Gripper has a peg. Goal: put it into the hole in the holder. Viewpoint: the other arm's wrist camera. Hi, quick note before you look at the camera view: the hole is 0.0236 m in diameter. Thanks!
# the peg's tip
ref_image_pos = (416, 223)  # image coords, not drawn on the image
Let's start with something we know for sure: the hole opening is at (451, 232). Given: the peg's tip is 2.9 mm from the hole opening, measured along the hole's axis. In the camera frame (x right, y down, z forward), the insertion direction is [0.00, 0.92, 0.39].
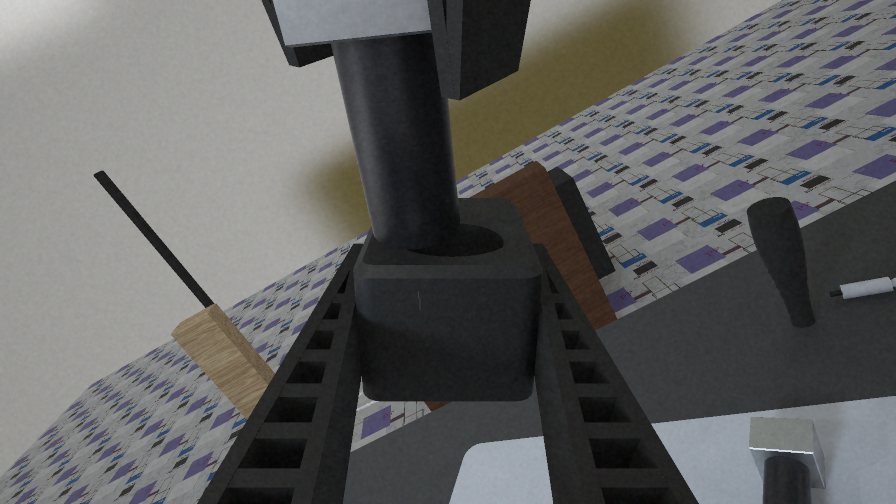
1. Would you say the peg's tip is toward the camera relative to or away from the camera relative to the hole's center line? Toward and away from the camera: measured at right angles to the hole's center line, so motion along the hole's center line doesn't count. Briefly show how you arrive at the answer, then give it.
Tip at (416, 223), hole at (451, 232)
Gap along the axis ≈ 2.9 mm
Pushed straight in, it lands at (416, 236)
Its miss has a component of 3.5 px toward the camera
Scale that way ≈ 1.61 px/mm
Offset = 3.5 / 1.61 = 2.2 mm
Answer: Toward
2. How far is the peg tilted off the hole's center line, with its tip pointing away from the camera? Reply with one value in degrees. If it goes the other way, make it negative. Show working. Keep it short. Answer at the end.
If it were straight, the peg would be seen about 70° from end-on
It's seen about 58° from end-on
Its back end leans 70 - 58 = 12° toward the camera, so its tip points away from the camera
Answer: +12
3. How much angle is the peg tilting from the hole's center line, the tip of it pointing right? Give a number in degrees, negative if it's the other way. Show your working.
Tip at (416, 223)
30 mm back along its center line: (394, 86)
If it were straight, that would be at (412, 78)
The difference has a component of 16.5 px left
At about 5.31 px/mm, that's 16.5 / 5.31 = 3.1 mm
Its back end leans asin(3.1 / 30) = 6° that way, so its tip points right
Answer: +6
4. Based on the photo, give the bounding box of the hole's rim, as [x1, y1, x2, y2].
[399, 215, 504, 252]
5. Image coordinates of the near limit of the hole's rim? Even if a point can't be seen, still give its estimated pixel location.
(453, 252)
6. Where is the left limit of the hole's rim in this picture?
(399, 232)
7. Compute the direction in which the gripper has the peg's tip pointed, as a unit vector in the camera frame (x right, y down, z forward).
[0.10, 0.80, 0.59]
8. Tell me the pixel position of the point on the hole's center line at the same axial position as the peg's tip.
(451, 220)
